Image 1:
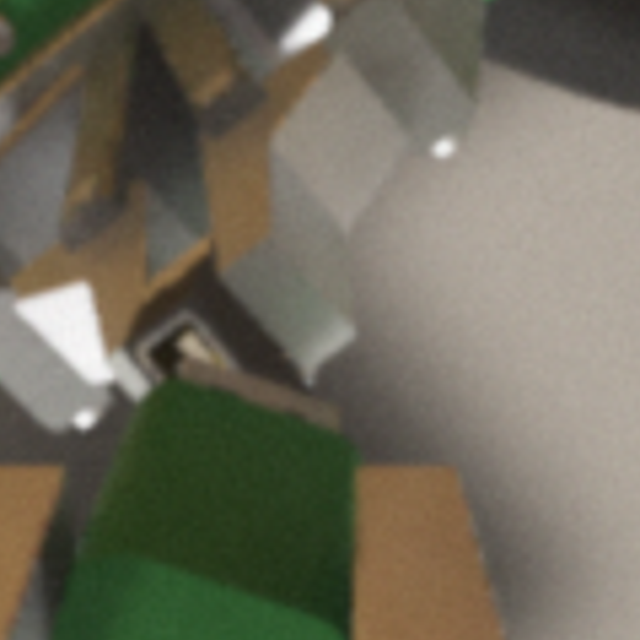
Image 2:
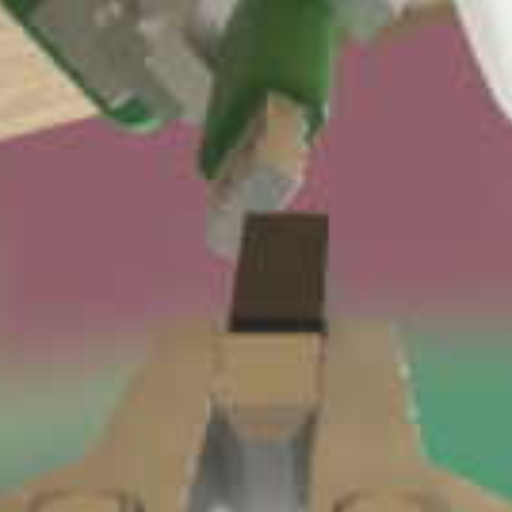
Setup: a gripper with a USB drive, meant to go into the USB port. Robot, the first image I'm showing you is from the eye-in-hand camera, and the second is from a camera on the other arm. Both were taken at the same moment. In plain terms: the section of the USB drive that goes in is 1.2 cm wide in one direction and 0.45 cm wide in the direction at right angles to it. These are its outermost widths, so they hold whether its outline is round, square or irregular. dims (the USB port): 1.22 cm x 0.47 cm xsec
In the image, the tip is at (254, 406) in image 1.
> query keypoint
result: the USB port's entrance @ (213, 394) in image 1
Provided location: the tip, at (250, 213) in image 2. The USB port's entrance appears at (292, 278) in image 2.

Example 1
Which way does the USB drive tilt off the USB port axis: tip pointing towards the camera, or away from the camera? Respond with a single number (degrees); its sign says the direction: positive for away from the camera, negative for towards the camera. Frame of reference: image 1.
0

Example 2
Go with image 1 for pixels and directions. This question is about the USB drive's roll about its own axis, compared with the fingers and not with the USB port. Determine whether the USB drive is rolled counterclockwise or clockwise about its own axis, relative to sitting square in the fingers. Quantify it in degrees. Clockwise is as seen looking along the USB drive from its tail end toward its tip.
20 degrees clockwise

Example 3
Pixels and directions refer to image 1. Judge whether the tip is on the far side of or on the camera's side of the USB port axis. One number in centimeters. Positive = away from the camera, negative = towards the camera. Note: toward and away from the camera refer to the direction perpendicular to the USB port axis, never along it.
-0.33

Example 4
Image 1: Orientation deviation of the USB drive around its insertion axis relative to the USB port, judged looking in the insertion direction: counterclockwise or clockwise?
counterclockwise

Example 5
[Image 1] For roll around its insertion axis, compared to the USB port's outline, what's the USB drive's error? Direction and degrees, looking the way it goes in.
Counterclockwise 33°

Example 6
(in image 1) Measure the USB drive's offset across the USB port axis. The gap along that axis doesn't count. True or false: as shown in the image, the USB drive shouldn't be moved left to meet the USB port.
False

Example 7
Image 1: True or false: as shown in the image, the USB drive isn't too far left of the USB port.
True
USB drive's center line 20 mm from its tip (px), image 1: (232, 509)
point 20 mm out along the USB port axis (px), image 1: (186, 486)
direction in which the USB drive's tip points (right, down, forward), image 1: [0.02, -0.34, 0.94]
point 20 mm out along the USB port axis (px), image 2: (305, 147)
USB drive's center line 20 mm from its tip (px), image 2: (267, 97)
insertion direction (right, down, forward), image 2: [-0.02, 0.67, -0.74]
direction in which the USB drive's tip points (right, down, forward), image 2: [-0.02, 0.67, -0.74]
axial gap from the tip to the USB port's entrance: 1.00 cm
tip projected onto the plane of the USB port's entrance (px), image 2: (240, 283)
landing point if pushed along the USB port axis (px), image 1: (262, 365)
